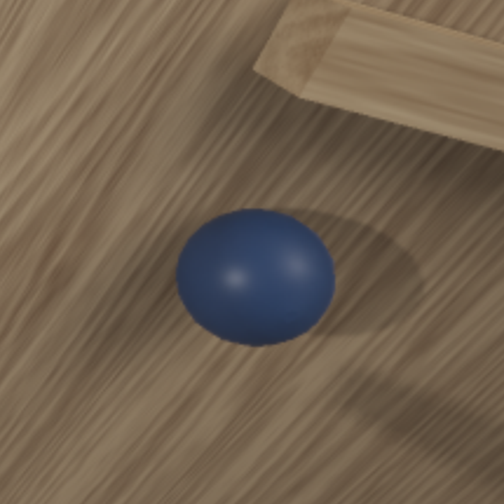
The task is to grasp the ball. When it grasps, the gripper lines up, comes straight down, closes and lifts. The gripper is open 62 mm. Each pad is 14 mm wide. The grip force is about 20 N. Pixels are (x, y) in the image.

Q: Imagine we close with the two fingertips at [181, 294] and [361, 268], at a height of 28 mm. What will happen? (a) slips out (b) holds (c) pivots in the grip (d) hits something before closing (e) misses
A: b
